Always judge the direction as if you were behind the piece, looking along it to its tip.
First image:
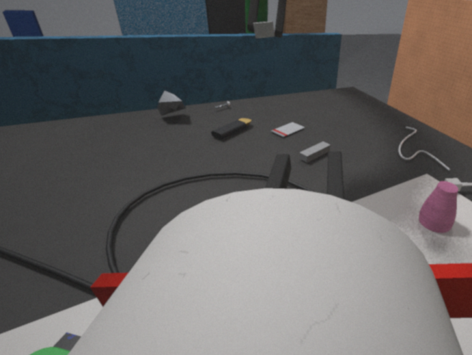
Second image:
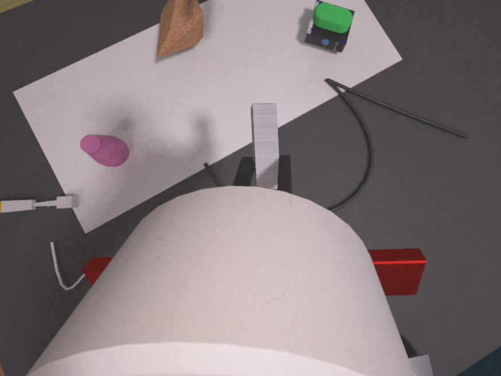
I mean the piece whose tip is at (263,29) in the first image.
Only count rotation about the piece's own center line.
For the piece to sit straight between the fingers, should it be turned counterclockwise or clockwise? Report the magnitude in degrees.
15.7° counterclockwise
